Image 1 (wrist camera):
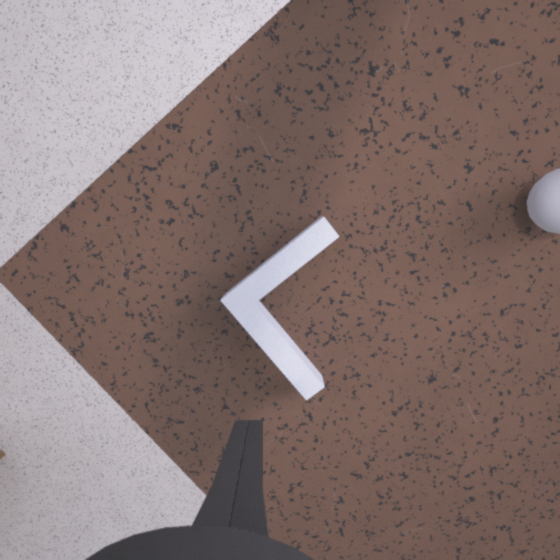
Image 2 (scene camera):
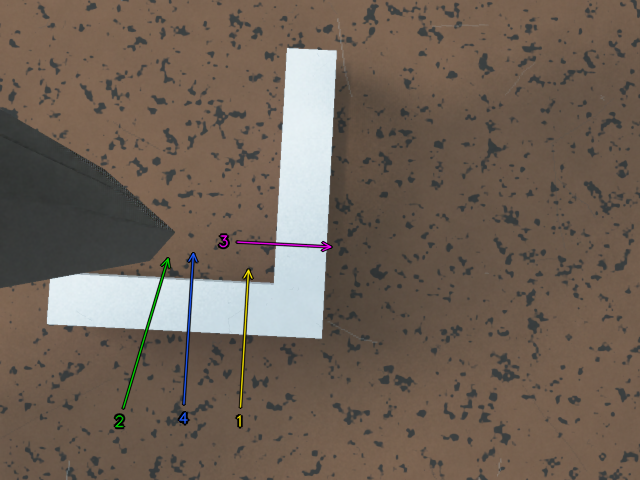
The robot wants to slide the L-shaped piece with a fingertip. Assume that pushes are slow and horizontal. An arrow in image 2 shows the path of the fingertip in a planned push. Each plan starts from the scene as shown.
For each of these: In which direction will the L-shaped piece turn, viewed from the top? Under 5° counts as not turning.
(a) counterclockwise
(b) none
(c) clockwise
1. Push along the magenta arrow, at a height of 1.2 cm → b
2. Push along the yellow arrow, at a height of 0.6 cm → b
